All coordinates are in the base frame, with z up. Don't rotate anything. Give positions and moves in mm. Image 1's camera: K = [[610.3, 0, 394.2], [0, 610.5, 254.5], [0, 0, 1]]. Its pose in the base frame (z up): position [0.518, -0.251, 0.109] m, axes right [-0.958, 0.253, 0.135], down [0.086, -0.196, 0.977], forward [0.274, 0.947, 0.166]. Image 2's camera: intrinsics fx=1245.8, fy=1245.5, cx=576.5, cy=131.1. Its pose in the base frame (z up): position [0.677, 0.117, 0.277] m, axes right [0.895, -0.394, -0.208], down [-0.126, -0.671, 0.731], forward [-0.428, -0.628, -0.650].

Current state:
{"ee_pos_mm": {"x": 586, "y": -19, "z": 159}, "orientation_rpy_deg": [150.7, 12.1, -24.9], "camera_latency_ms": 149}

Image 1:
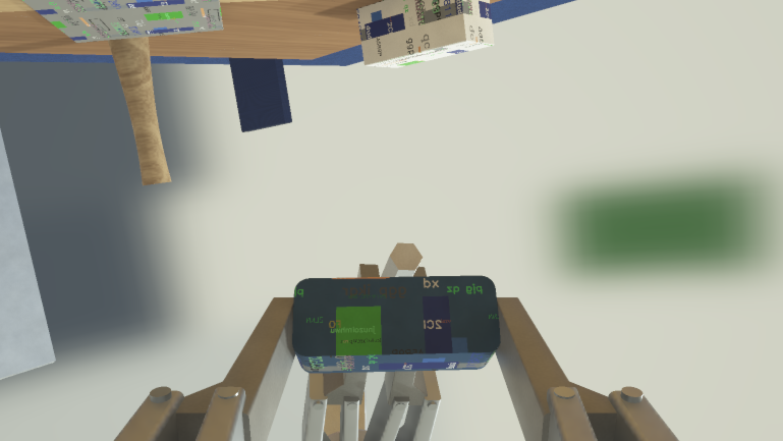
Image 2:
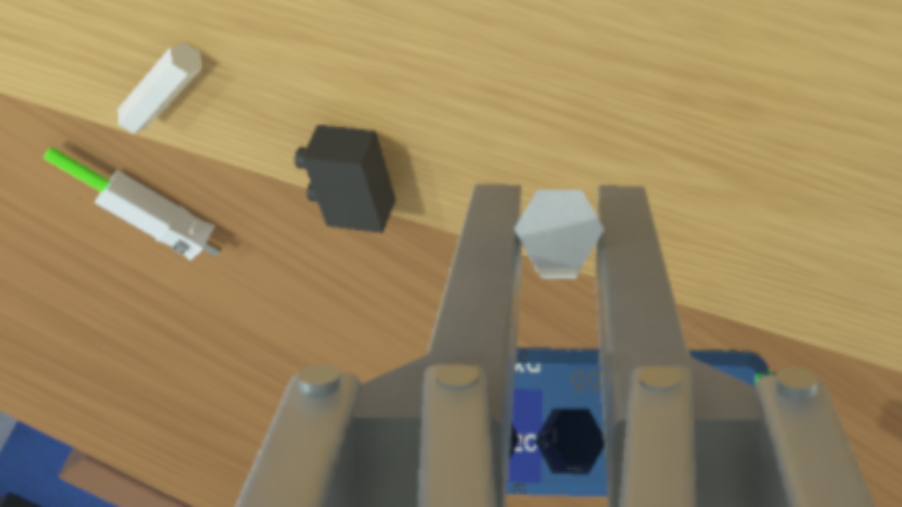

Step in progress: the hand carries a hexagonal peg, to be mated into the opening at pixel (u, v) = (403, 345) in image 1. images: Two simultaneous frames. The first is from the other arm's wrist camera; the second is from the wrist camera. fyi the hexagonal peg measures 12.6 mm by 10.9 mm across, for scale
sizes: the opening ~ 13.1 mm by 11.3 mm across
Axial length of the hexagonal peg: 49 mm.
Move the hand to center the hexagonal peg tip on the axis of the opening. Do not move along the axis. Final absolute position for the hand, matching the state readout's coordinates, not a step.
{"x": 586, "y": -39, "z": 187}

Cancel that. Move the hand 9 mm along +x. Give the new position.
{"x": 595, "y": -19, "z": 159}
